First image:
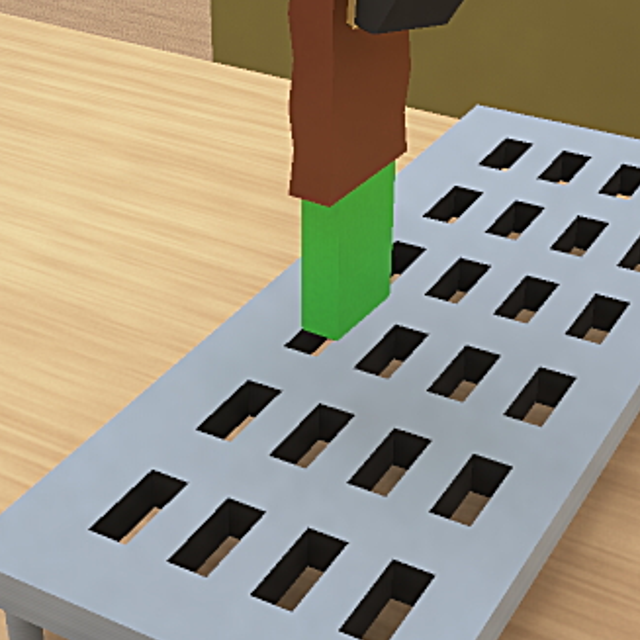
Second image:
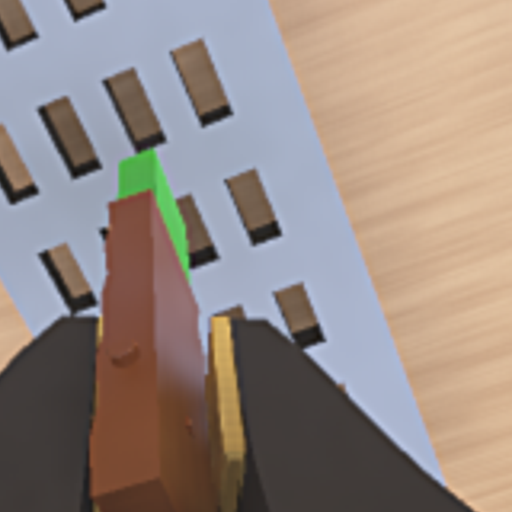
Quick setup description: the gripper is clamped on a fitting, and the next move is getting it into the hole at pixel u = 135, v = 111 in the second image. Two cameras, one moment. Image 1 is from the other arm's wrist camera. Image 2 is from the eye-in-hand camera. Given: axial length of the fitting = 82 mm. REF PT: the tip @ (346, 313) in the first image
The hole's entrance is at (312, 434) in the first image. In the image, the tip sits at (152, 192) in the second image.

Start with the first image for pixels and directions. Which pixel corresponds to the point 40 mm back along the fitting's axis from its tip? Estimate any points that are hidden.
(352, 63)
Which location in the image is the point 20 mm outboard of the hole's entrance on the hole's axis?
(313, 324)
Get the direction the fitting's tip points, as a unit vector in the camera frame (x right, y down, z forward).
[0.00, 0.85, 0.53]
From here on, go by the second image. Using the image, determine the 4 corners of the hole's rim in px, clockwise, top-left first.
(101, 80), (134, 66), (168, 141), (136, 154)
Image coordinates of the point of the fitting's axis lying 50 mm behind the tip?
(158, 360)
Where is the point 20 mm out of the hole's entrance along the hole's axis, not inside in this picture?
(134, 151)
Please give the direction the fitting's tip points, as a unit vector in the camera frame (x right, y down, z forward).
[-0.01, -0.45, 0.89]
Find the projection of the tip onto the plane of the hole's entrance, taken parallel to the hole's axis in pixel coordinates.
(151, 154)
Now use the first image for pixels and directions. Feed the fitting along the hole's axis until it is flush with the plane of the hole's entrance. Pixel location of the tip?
(344, 406)
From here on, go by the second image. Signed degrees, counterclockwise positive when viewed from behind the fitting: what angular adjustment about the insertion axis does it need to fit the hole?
+3
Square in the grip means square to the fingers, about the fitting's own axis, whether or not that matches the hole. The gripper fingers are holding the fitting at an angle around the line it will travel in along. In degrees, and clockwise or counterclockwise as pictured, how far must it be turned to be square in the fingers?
21 degrees, clockwise
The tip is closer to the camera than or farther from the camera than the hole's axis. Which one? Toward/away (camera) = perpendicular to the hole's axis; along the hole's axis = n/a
Farther
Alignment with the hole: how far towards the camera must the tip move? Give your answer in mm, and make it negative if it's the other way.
+9
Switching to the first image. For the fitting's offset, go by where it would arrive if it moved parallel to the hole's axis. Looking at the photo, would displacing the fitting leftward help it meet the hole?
Yes
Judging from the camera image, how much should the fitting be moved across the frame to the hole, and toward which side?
5 mm toward the left
